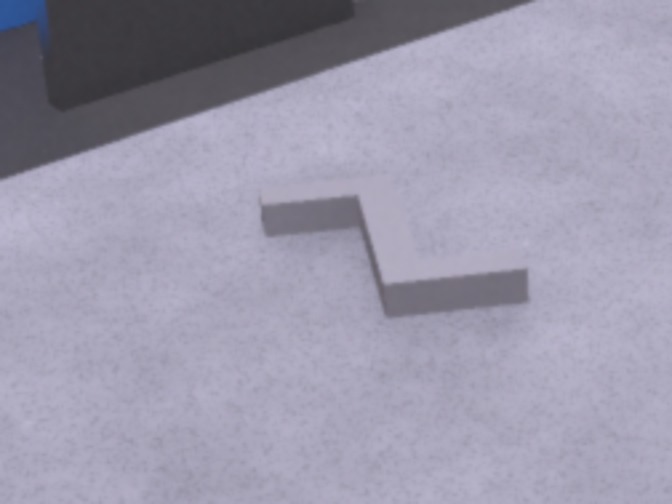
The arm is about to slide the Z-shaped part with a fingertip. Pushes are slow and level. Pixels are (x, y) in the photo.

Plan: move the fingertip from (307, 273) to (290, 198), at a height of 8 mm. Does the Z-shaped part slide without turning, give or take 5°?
No
